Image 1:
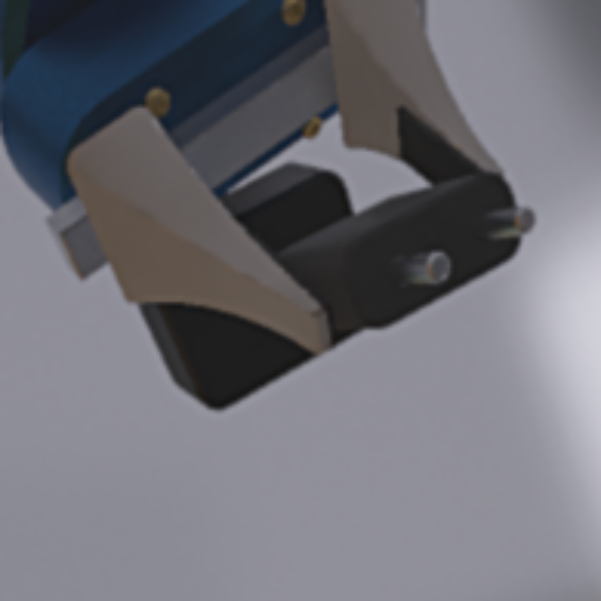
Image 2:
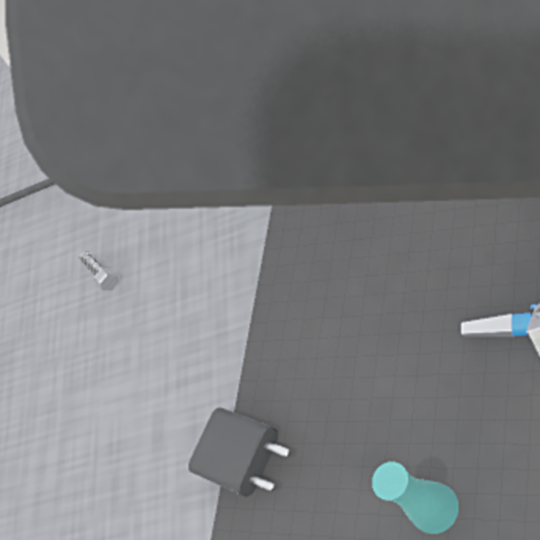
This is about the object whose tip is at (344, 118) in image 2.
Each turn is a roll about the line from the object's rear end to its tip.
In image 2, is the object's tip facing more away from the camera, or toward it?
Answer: Away
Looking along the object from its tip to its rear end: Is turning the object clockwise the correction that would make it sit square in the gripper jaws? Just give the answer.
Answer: No
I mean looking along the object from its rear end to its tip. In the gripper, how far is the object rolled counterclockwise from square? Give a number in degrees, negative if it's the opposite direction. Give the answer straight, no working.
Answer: +8
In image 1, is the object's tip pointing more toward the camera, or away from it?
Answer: Toward
